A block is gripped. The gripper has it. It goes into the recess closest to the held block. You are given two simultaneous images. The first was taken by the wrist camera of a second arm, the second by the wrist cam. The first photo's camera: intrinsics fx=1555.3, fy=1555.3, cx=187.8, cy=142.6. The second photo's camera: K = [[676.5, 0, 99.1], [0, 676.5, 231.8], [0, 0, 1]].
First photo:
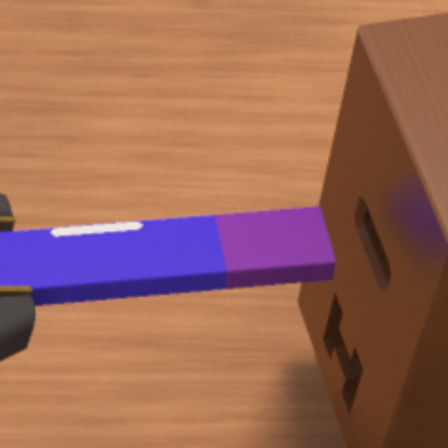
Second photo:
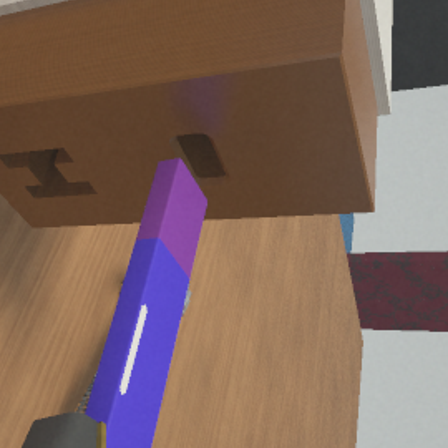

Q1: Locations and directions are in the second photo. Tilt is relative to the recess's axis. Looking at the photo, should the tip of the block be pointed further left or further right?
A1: It should be pointed further left.
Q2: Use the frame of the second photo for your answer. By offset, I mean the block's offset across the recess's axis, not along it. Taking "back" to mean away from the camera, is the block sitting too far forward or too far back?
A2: too far forward
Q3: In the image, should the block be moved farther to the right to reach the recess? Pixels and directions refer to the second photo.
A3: Yes
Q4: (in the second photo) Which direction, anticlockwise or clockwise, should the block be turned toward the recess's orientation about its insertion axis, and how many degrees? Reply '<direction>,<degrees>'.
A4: clockwise,6.9
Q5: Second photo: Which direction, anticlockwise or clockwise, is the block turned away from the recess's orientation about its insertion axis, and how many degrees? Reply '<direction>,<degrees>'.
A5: anticlockwise,6.9
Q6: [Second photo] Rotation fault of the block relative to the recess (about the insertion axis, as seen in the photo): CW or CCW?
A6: CCW
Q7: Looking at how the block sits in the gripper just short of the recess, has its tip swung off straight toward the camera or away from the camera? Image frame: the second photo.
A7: Its tip has swung 5.3° away from the camera.
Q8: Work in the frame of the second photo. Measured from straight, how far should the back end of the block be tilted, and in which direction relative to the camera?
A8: 5.3°, away from the camera
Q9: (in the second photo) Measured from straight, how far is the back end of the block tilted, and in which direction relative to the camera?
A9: 5.3°, toward the camera
